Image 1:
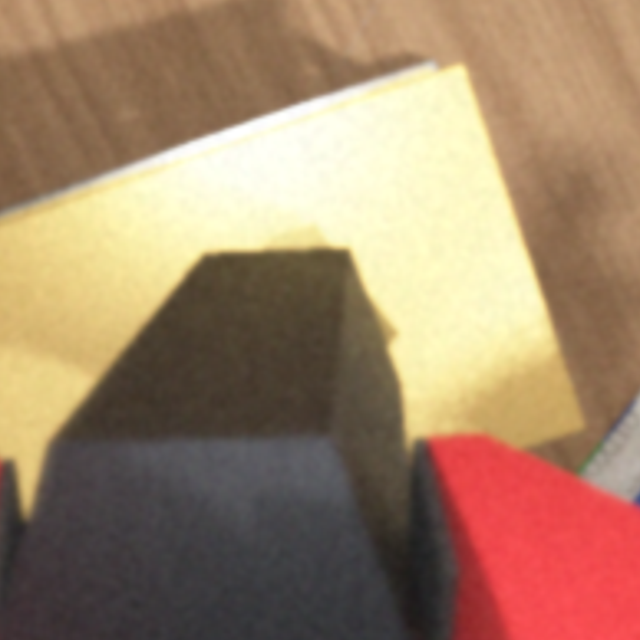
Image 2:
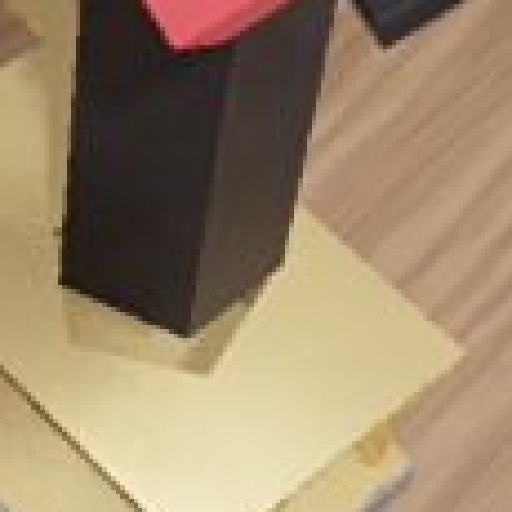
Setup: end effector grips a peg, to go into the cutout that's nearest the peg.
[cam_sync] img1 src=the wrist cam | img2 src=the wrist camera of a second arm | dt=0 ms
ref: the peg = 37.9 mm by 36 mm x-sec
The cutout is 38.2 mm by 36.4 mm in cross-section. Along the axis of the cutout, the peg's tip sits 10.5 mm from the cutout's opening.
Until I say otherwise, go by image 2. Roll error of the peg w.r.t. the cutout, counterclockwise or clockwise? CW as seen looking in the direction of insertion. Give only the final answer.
Clockwise
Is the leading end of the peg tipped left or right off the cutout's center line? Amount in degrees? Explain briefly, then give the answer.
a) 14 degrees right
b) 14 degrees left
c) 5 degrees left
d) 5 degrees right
Leading end at (165,247)
30 mm back along its center line: (182,121)
If it were straight, that would be at (197,133)
The difference has a component of 17.4 px left
At about 6.45 px/mm, that's 17.4 / 6.45 = 2.7 mm
Its rear end leans asin(2.7 / 30) = 5° that way, so its leading end points right
So: d
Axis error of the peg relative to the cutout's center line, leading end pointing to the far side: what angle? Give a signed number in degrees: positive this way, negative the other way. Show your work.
If it were straight, the peg would be seen about 38° from end-on
It's seen about 41° from end-on
Its rear end leans 41 - 38 = 3° to the far side, so its leading end points to the near side
So: -3
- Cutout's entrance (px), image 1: (279,334)
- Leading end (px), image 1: (281,346)
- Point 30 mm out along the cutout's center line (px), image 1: (285,371)
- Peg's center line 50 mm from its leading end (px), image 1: (254,437)
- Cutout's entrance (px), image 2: (155,283)
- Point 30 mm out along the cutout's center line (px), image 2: (185,175)
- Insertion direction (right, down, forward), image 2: [-0.15, 0.59, 0.79]
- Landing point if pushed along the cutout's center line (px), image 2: (155,283)
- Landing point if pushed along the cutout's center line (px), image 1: (279,334)
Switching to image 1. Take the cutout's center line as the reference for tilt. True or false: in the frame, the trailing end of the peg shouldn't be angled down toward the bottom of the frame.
True
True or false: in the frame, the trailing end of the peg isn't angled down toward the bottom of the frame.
False
